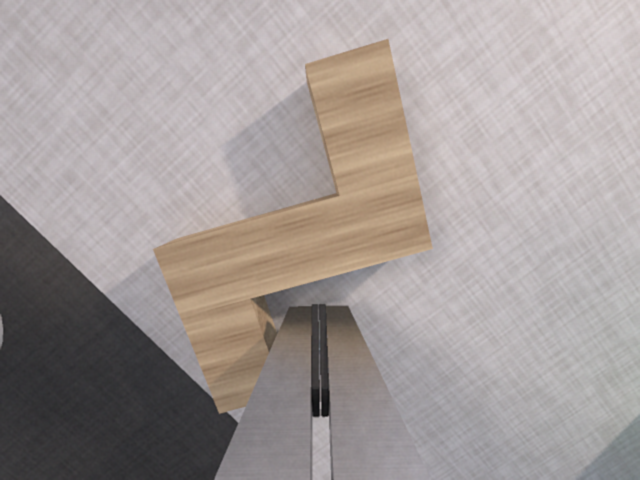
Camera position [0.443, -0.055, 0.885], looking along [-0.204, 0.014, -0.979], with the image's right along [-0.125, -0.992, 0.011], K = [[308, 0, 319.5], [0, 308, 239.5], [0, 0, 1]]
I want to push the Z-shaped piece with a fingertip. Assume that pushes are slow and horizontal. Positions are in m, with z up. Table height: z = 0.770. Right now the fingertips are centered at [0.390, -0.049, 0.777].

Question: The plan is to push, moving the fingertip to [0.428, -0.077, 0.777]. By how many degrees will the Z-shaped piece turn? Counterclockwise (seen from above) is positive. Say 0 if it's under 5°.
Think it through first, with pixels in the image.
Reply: The push goes from [318, 319] to [383, 210].
In the image, it goes mostly up.
The center of mass is at [295, 243].
The push's line passes right of the center of mass.
Pushing up, right of the center of mass, turns it counterclockwise.
Answer: 14
